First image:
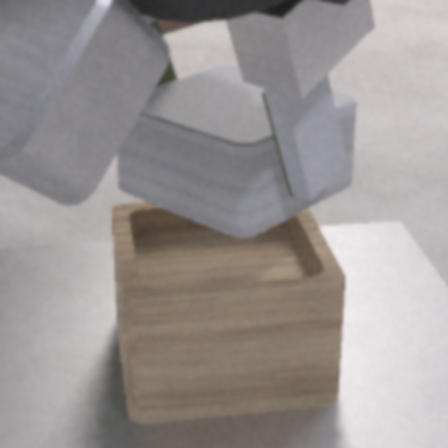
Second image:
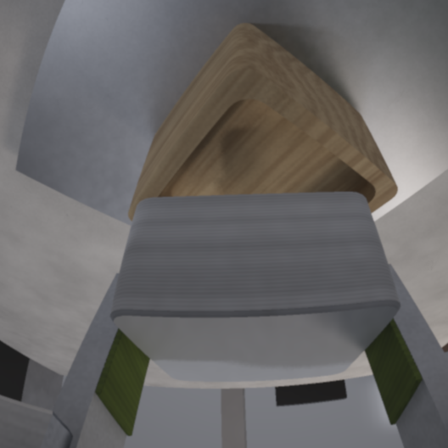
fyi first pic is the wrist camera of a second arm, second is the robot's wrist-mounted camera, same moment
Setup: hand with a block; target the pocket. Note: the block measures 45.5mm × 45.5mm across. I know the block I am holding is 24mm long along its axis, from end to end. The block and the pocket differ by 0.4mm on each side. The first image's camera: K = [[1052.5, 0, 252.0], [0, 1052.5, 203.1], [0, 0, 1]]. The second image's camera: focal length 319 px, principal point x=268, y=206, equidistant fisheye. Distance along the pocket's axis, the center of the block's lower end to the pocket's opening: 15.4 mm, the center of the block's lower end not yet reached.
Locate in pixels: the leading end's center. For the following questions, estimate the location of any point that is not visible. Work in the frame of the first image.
x=235, y=186
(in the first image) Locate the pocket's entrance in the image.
x=221, y=240
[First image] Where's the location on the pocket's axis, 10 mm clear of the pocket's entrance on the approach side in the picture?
x=221, y=206
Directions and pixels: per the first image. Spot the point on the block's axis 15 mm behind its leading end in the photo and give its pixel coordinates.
x=236, y=132
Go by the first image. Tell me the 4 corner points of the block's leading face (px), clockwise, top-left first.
x=114, y=188, x=228, y=142, x=355, y=184, x=245, y=240
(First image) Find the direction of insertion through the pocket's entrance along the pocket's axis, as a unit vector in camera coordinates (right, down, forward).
[-0.02, 0.91, 0.42]
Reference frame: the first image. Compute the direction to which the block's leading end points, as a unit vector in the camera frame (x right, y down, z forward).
[-0.02, 0.91, 0.42]
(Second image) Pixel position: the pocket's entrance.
x=261, y=204
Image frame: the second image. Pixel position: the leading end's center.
x=253, y=261
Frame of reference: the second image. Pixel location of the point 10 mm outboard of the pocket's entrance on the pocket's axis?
x=262, y=235
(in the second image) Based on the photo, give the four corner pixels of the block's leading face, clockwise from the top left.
x=135, y=198, x=367, y=191, x=329, y=297, x=180, y=302
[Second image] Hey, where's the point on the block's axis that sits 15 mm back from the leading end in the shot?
x=255, y=320
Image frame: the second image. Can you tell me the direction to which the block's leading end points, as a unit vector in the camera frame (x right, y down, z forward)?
[-0.06, -0.73, 0.68]
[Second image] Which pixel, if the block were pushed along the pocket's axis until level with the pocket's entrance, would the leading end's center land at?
x=251, y=212
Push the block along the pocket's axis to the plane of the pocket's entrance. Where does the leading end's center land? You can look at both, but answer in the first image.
x=235, y=240
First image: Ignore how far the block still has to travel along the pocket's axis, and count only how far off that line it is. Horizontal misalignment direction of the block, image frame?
right
